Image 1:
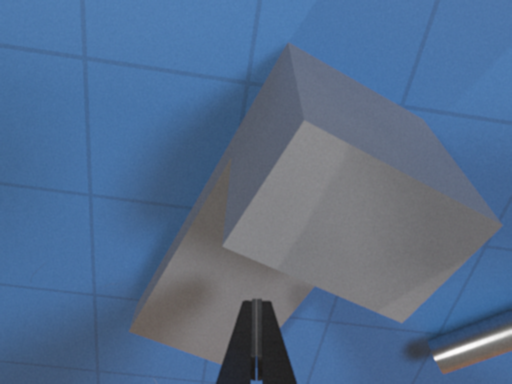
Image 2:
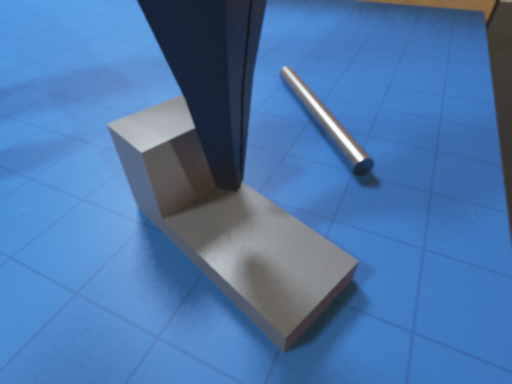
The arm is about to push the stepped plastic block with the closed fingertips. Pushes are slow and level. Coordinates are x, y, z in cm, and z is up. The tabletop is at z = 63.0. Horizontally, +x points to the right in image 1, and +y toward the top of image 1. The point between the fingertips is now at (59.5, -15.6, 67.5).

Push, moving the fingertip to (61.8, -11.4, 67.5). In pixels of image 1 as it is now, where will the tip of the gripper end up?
(337, 204)

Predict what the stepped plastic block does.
It slides along with almost no turn.
